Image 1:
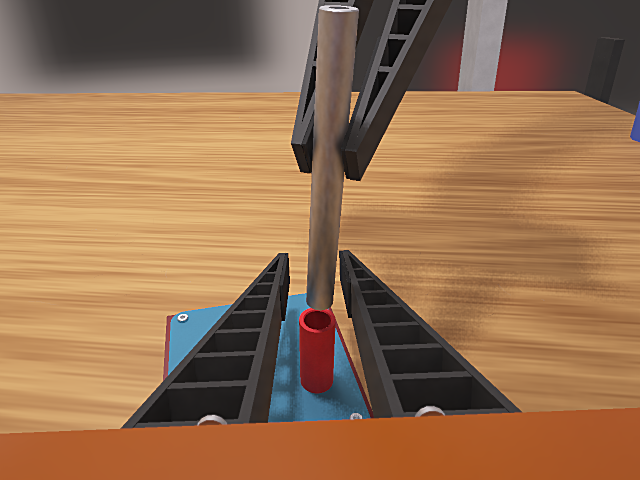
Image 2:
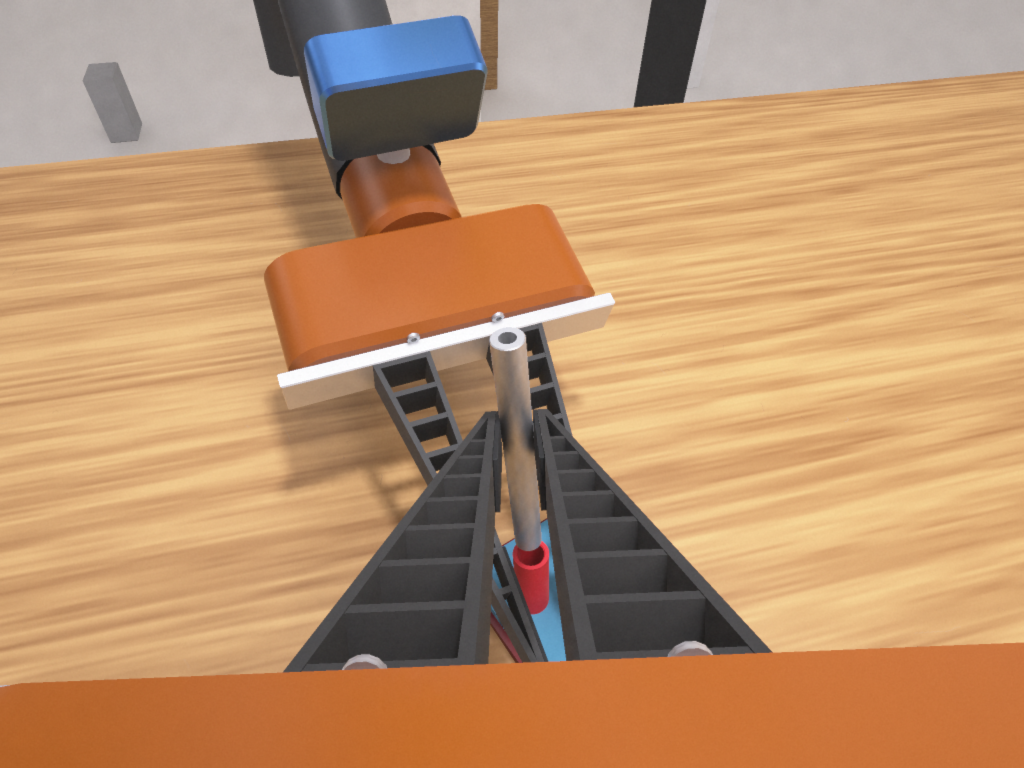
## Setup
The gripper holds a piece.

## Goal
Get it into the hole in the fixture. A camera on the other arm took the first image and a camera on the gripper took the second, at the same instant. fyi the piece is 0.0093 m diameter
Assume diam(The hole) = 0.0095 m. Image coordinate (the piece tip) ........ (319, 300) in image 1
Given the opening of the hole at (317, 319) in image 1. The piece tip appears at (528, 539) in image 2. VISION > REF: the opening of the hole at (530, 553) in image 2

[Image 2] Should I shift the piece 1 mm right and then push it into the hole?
Not yet. Swing the piece's rear end 2° right, pivoting on its tip. Then make that move, and slide it straight in.
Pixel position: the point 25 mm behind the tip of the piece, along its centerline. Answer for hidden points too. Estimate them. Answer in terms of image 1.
(323, 240)
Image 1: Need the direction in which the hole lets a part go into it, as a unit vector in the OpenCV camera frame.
[0.00, 0.84, 0.54]
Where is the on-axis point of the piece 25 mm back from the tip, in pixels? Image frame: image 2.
(523, 495)
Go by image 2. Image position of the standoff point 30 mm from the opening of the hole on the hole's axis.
(529, 502)
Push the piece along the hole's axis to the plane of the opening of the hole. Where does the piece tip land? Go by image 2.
(528, 553)
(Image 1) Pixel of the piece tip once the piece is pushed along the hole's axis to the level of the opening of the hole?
(319, 319)
